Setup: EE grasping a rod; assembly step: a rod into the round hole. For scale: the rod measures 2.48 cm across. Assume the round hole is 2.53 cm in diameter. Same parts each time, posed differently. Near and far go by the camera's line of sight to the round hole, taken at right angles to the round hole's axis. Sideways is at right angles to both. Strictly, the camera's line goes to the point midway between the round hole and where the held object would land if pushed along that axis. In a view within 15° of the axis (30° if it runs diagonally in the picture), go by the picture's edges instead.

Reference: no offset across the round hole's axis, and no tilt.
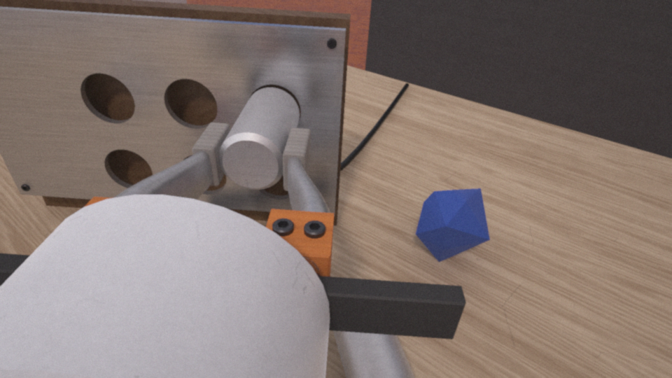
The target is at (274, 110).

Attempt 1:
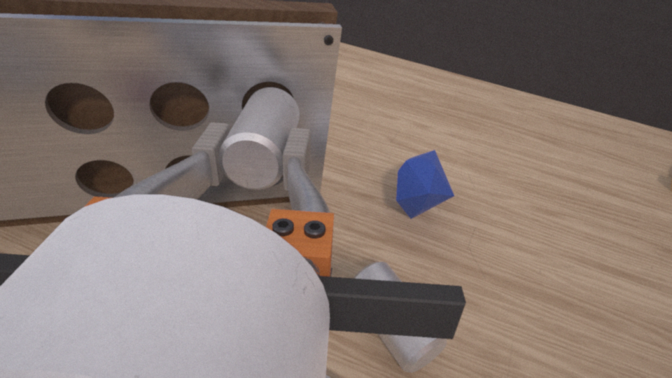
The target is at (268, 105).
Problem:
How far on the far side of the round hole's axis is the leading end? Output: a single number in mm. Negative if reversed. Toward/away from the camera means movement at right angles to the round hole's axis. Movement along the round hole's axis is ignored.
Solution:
0.5
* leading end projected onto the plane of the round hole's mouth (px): (272, 105)
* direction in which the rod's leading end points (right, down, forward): [0.05, -0.57, 0.82]

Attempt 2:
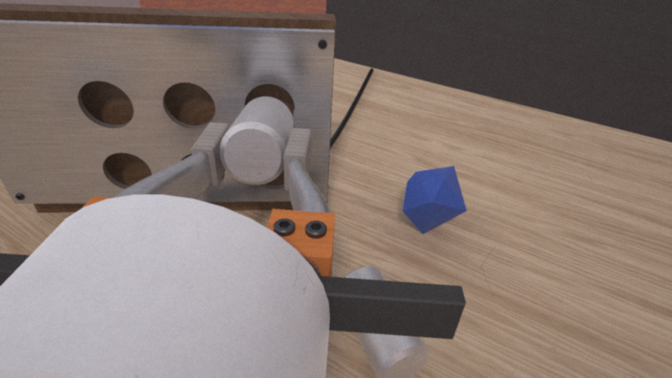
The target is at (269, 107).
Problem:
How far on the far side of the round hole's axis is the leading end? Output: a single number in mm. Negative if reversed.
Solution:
0.0
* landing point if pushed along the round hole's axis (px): (269, 107)
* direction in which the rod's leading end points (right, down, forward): [-0.05, -0.41, 0.91]

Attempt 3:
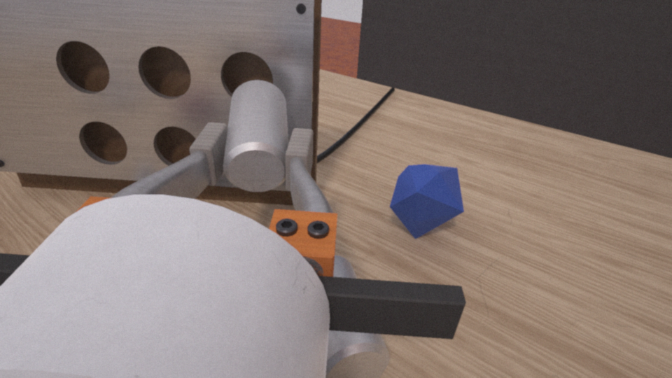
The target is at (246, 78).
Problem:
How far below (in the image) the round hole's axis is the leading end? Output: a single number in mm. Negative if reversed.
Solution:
7.5
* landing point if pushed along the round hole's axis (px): (264, 94)
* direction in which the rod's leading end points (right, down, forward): [-0.12, -0.69, 0.72]

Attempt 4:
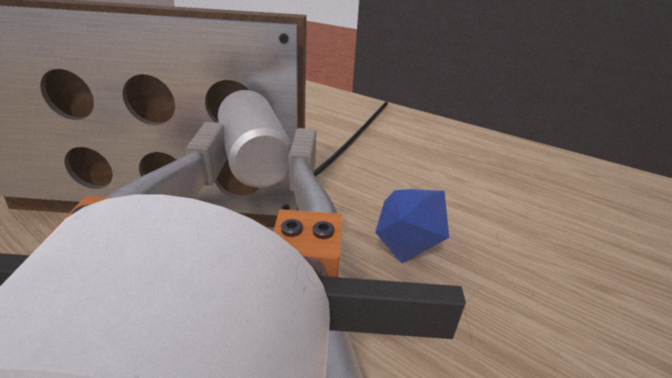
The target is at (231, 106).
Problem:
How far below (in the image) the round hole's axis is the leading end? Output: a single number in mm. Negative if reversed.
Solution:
2.2
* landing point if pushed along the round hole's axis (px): (247, 110)
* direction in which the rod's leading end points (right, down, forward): [-0.32, -0.50, 0.80]

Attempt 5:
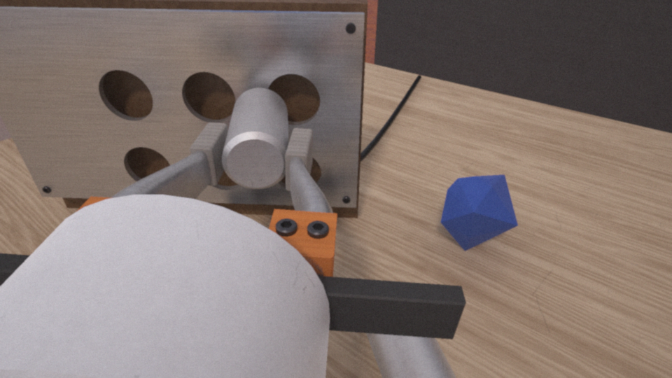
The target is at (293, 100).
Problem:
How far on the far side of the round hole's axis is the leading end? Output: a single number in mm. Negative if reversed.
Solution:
11.4
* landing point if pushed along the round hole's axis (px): (261, 110)
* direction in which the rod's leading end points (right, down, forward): [-0.11, -0.56, 0.82]

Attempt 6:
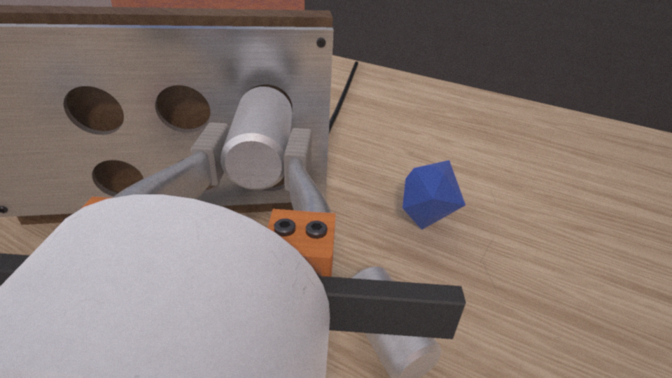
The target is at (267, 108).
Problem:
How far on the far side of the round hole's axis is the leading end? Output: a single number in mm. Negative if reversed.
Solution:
-3.7
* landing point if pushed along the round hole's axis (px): (265, 101)
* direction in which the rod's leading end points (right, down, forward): [-0.05, -0.58, 0.81]

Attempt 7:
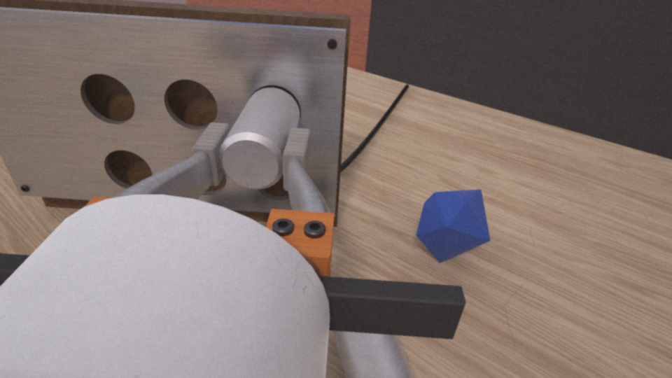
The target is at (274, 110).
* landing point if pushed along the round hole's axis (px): (274, 110)
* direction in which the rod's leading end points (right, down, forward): [0.05, -0.56, 0.82]
